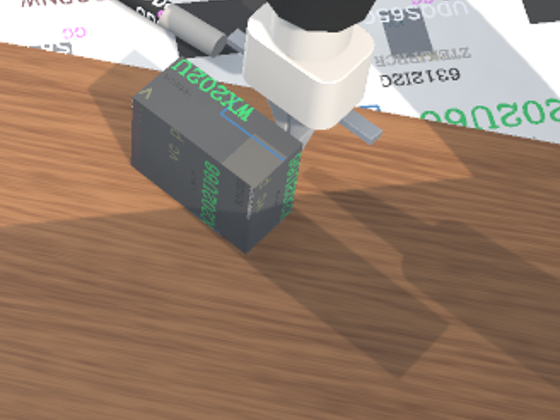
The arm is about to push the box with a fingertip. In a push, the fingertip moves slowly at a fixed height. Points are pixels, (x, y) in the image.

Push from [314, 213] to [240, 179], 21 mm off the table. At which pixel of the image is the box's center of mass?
[213, 154]

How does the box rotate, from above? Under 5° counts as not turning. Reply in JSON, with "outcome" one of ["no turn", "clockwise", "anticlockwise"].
{"outcome": "no turn"}
